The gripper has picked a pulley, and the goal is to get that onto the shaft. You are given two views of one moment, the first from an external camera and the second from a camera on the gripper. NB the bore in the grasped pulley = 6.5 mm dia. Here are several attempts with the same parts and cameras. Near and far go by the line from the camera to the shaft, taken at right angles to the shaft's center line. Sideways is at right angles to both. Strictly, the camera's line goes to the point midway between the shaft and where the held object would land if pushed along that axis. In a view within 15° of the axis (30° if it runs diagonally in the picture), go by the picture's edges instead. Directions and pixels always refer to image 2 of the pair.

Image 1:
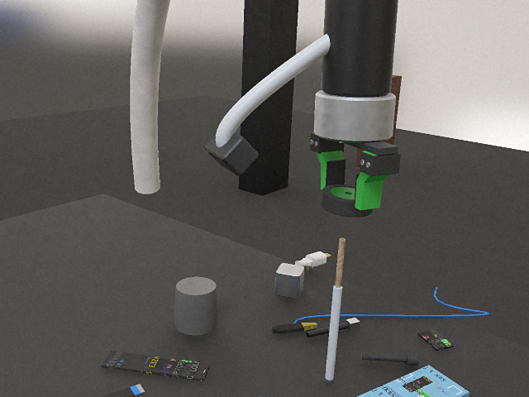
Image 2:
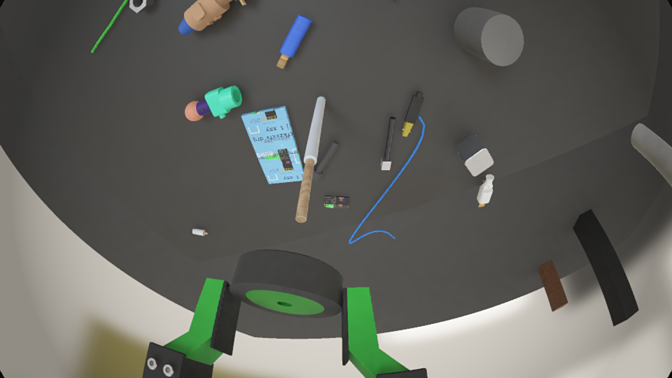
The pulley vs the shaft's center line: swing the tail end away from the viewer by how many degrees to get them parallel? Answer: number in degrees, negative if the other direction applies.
-3
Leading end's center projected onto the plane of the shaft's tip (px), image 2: [297, 220]

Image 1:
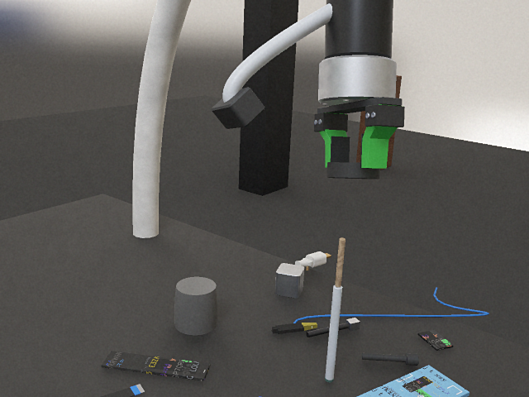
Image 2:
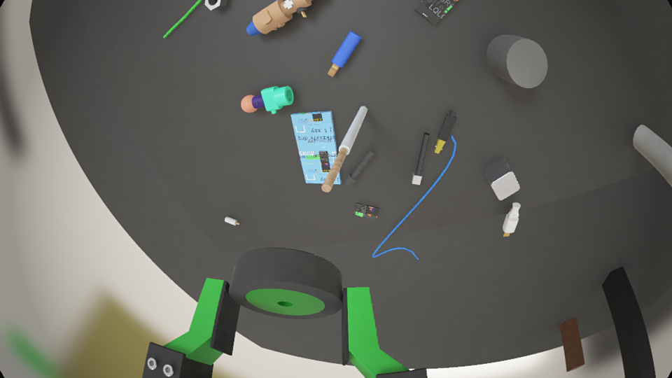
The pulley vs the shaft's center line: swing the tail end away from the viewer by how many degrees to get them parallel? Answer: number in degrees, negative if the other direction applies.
0
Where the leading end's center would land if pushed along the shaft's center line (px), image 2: [324, 195]
